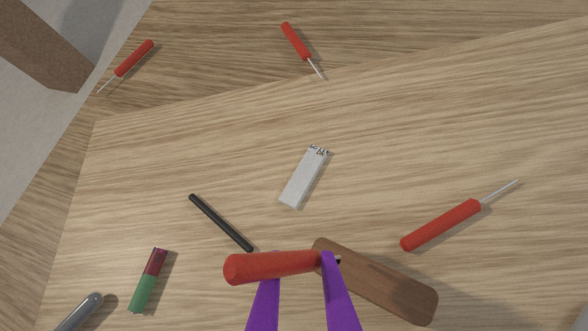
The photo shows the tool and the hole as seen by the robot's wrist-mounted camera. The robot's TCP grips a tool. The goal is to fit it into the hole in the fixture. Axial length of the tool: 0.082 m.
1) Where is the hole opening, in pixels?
(336, 260)
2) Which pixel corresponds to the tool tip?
(341, 256)
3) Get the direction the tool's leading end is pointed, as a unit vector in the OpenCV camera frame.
[0.53, 0.19, 0.83]
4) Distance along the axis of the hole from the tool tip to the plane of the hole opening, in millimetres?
Unclear when looking along the axis: probably 3 to 23 mm. A side view would help.
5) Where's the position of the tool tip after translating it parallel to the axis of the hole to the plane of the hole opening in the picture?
(344, 260)
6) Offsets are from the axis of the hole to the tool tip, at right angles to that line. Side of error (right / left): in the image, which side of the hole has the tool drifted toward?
Right
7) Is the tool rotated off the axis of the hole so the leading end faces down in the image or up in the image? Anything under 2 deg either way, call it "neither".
Up
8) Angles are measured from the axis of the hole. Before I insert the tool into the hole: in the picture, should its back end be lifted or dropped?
Lifted
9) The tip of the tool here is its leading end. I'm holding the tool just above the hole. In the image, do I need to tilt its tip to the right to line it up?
No
